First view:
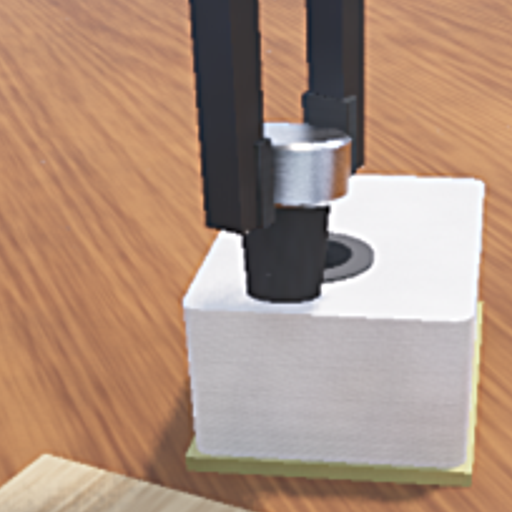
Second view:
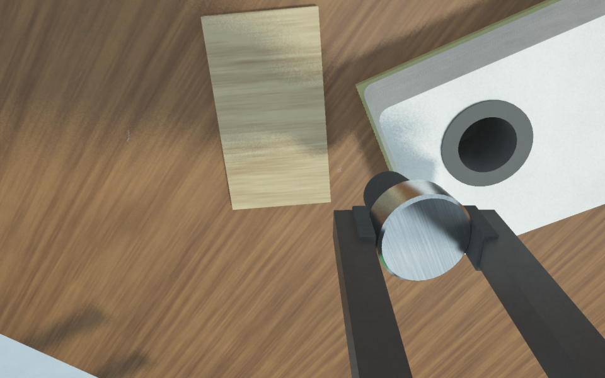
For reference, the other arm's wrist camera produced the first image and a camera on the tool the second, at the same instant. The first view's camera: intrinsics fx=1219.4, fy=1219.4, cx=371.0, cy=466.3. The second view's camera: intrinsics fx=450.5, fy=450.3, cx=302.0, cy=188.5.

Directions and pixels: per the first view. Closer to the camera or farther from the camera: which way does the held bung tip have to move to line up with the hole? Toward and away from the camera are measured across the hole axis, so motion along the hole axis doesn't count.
Farther
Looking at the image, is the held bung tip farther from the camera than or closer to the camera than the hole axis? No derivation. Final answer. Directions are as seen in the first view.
Closer
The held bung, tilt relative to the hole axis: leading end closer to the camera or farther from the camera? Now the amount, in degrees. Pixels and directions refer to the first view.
Closer, 8°
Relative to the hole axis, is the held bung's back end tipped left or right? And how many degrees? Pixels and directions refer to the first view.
Right, 3°
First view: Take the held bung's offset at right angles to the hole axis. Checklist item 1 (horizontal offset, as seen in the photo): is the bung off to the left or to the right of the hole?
Left
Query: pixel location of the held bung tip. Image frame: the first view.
[284, 293]
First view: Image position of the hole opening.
[312, 254]
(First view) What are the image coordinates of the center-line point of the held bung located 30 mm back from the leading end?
[284, 166]
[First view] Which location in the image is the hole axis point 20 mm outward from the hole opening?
[310, 183]
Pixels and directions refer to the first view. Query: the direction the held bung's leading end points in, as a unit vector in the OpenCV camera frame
[-0.04, 0.91, 0.41]
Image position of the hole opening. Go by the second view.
[487, 145]
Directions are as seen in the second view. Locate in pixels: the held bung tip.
[386, 193]
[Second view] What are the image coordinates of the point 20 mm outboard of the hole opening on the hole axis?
[510, 164]
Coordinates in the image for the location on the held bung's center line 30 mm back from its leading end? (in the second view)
[417, 229]
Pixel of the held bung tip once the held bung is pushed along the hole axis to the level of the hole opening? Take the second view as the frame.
[383, 185]
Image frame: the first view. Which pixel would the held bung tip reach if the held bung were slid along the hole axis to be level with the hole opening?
[285, 321]
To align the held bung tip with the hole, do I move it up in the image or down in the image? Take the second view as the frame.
Up
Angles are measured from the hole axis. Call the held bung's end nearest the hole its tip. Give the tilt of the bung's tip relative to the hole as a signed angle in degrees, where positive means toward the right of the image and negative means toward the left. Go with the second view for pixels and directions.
-8°
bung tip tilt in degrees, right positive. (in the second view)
-8
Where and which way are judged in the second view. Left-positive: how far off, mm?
38.4 mm
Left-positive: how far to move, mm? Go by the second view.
-38.4 mm
